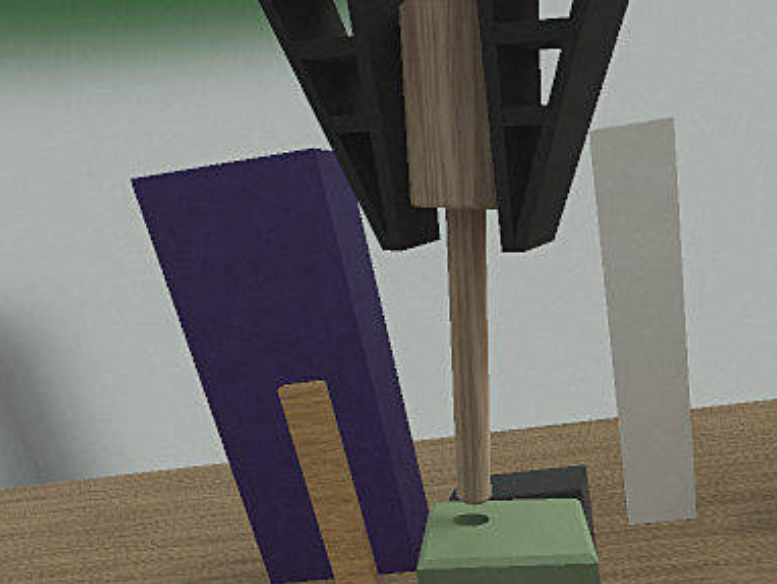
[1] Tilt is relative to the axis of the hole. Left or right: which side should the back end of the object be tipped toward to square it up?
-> Left
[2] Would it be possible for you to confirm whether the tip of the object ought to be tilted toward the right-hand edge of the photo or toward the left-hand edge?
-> It ought to be tilted toward the right-hand edge.
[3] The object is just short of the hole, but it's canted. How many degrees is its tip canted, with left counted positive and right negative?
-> +2°
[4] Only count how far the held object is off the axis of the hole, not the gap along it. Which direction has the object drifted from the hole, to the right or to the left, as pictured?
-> It has drifted to the right.
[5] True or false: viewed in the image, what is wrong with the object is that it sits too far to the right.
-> True
